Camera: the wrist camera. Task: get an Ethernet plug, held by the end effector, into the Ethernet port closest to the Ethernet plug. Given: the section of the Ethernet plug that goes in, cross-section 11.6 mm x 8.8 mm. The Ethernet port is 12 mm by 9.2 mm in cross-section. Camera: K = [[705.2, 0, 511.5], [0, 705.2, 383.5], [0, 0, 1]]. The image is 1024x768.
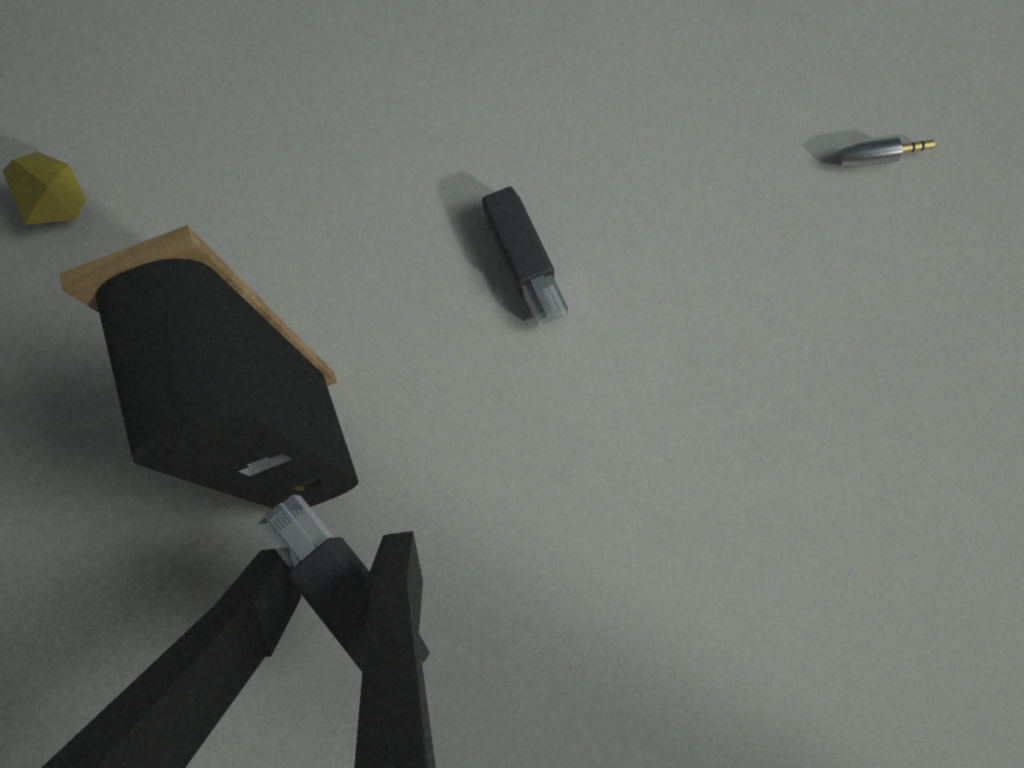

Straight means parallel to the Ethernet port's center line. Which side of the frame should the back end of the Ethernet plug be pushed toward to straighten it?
Left

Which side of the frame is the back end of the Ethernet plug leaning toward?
Right

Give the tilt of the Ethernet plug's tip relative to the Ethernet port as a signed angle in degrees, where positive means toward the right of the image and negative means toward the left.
-20°
